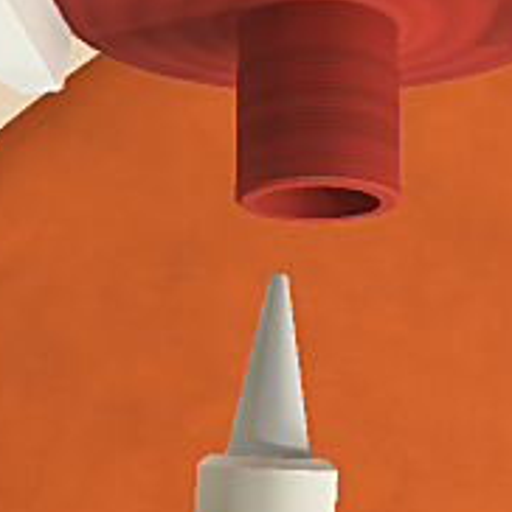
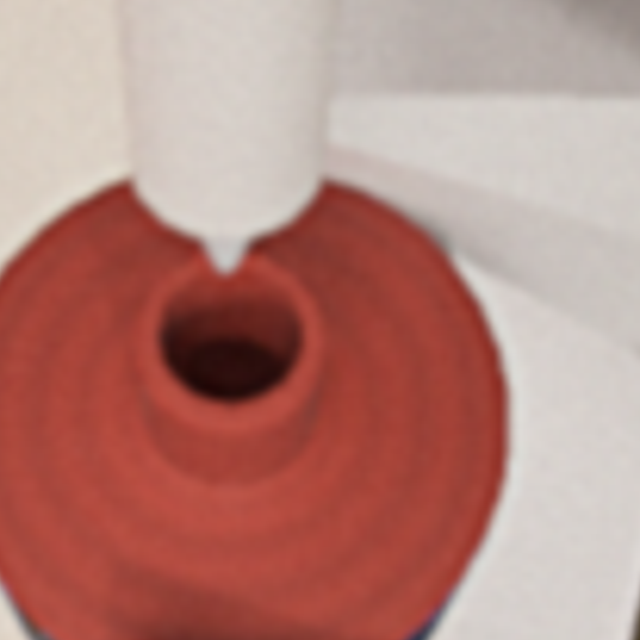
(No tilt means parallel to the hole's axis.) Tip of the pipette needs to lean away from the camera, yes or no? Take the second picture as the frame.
Yes
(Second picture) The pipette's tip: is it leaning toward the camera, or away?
toward
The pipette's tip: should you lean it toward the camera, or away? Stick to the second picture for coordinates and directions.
away
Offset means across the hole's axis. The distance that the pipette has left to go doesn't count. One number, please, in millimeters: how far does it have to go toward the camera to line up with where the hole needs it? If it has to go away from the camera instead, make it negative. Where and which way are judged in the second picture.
+4 mm
